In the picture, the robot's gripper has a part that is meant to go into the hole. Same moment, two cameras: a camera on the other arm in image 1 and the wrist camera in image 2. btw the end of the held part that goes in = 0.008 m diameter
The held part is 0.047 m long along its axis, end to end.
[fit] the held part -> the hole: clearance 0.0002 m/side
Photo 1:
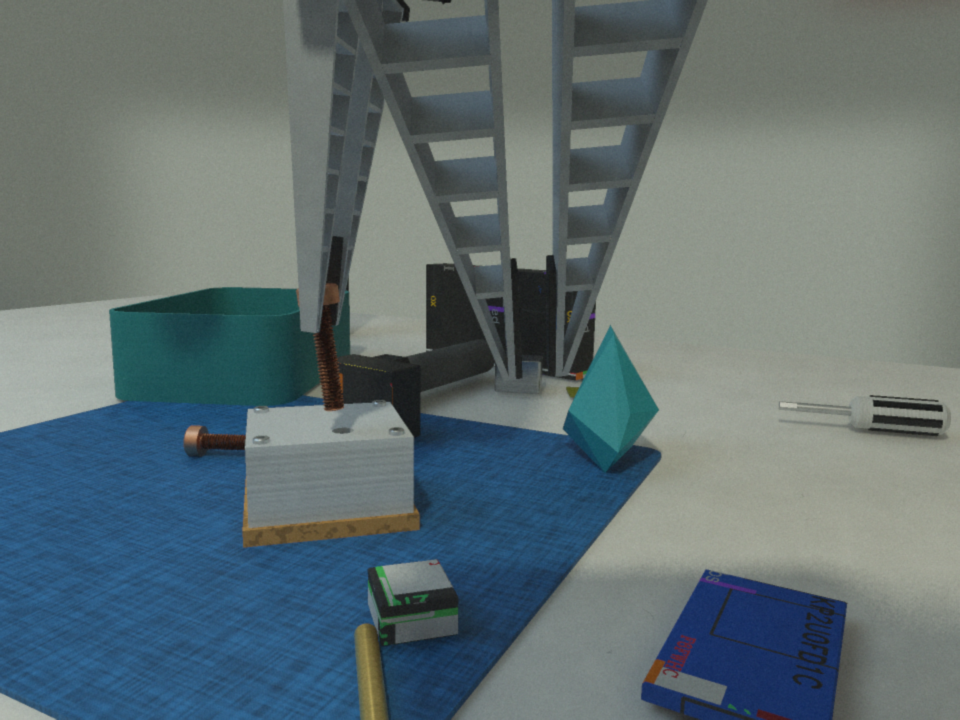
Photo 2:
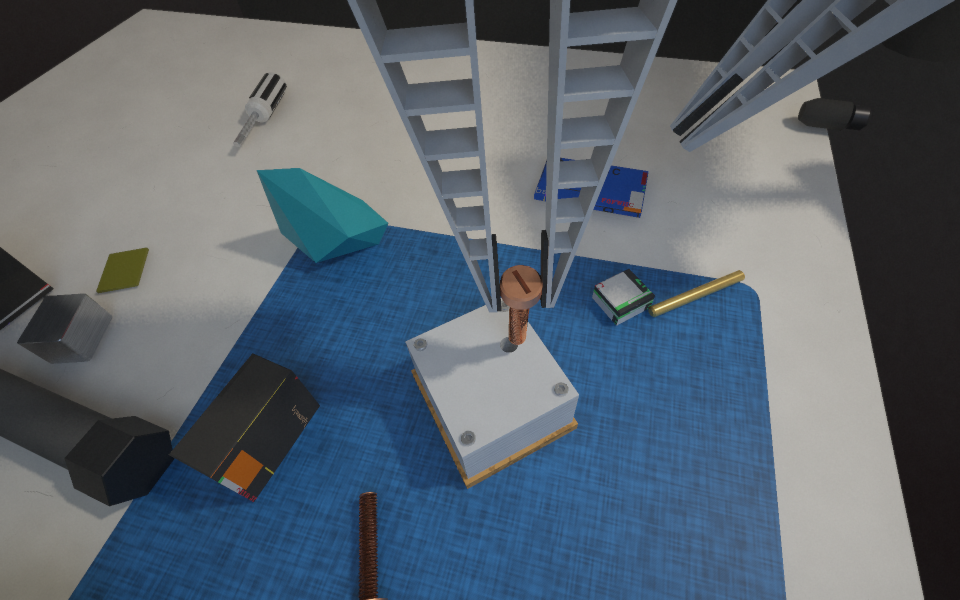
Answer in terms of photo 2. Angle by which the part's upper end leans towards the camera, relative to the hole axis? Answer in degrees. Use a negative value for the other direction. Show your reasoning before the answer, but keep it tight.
If it were straight, the part would be seen about 31° from end-on
It's seen about 25° from end-on
Its upper end leans 31 - 25 = 6° nearer to the camera, so its lower end points further from the camera
=> 6
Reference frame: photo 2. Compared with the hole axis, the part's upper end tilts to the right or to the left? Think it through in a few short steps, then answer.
Lower end at (517, 337)
30 mm back along its center line: (519, 304)
If it were straight, that would be at (517, 297)
The difference has a component of 2.1 px to the right
At about 2.59 px/mm, that's 2.1 / 2.59 = 0.8 mm
Its upper end leans asin(0.8 / 30) = 2° that way, so its lower end points to the left
=> right
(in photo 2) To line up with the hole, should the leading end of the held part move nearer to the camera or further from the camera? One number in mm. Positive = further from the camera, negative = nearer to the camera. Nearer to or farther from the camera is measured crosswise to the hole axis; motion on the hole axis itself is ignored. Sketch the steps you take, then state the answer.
Photo 2: lower end at (517, 337), hole at (508, 344)
Photo 1: lower end at (334, 408), hole at (342, 430)
Let g be the gap along the axis, d the offset away from photo 2's camera, and s the offset to the right in photo 2
s ≈ 3.7 mm
In photo 2 it looks 3.2 mm out along the axis: 0.51 g + 0.86 d - 0.01 s = 3.2
In photo 1 it looks 8.4 mm out along the axis: 0.96 g - 0.11 d - 0.26 s = 8.4
Solving: g = 9.5 mm, d = -1.9 mm
=> 1.9
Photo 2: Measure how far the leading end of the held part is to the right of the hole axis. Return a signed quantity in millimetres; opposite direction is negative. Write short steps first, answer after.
Lower end at (517, 337), hole at (508, 344)
Gap along the axis ≈ 9.5 mm
Pushed straight in, it lands at (517, 348)
Its miss has a component of 8.0 px to the right
Scale that way ≈ 2.19 px/mm
Offset = 8.0 / 2.19 = 3.7 mm
=> 3.7
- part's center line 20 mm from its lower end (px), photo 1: (326, 357)
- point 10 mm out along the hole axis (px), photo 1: (342, 405)
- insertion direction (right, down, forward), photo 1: [-0.02, 0.98, 0.18]
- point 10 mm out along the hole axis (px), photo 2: (508, 333)
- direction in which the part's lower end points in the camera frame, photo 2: [0.02, 0.50, 0.87]
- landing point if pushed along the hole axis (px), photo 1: (334, 432)
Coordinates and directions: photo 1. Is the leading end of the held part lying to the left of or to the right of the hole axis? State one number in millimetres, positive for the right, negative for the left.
-3.1
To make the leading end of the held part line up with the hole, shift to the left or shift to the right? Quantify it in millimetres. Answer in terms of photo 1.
3.1 mm right
